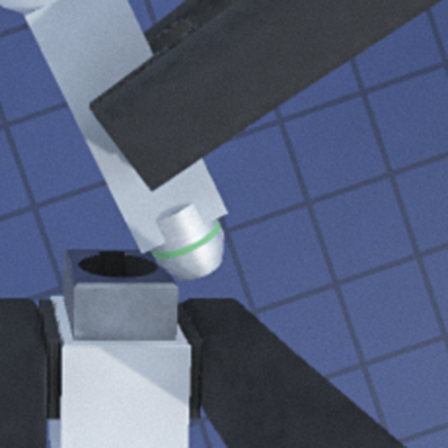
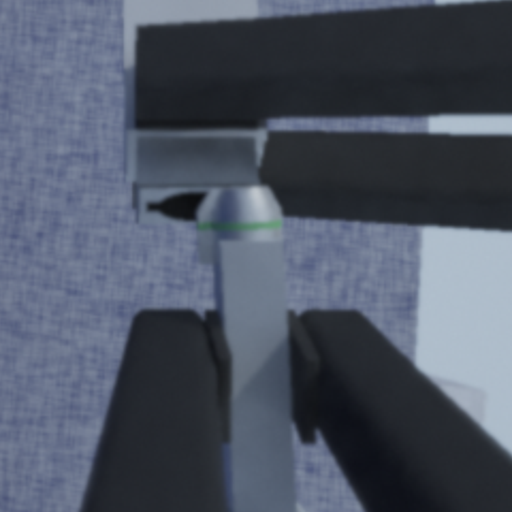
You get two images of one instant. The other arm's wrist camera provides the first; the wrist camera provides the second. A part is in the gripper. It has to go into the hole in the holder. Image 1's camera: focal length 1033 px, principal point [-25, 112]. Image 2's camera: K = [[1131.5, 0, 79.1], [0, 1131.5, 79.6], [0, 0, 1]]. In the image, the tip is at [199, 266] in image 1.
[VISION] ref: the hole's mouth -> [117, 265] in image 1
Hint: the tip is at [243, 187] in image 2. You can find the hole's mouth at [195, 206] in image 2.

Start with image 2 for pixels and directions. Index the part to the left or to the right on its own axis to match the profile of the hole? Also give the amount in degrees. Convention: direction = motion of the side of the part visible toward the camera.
left, 1°
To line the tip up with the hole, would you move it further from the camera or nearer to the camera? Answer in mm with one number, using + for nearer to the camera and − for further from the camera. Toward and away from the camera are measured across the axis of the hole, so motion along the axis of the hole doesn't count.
-8.8
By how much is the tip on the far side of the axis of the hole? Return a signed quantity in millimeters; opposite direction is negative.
-8.8
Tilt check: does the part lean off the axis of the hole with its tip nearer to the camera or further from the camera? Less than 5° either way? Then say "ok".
nearer
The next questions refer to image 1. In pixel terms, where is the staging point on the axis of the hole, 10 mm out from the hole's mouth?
[119, 190]
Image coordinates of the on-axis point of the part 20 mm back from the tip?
[131, 127]
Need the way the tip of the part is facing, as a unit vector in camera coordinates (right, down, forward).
[0.45, 0.88, 0.18]
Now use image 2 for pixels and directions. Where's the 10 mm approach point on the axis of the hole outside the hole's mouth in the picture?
[198, 278]
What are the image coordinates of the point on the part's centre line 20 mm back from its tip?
[251, 348]
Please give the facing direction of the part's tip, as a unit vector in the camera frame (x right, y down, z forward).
[-0.04, -1.00, 0.06]
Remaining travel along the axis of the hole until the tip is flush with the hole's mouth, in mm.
1.5 mm
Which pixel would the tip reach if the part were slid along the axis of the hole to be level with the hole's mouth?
[242, 176]
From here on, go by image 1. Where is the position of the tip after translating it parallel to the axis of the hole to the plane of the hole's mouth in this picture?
[198, 278]
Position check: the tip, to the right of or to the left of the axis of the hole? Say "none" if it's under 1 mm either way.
right
